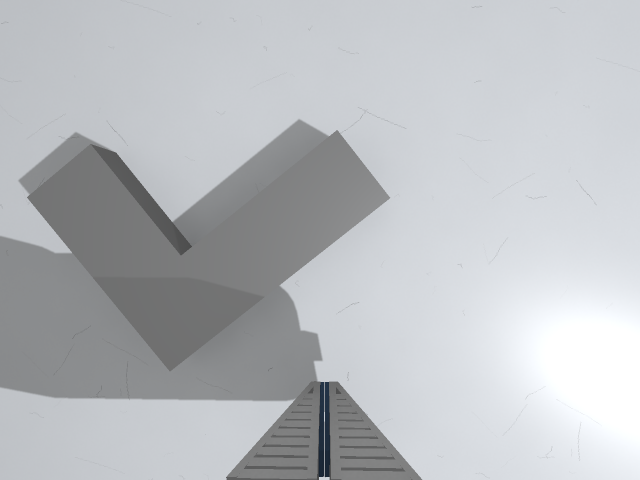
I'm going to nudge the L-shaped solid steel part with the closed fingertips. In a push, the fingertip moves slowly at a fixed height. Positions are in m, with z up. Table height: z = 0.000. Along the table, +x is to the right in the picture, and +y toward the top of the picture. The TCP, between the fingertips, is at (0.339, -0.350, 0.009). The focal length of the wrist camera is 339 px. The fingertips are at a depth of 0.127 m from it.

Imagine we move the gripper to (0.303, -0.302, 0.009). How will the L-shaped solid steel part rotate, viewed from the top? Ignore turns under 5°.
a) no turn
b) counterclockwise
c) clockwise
a

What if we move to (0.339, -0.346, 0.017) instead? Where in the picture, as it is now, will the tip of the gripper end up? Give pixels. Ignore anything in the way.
(324, 394)

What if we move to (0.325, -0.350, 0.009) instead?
(286, 393)
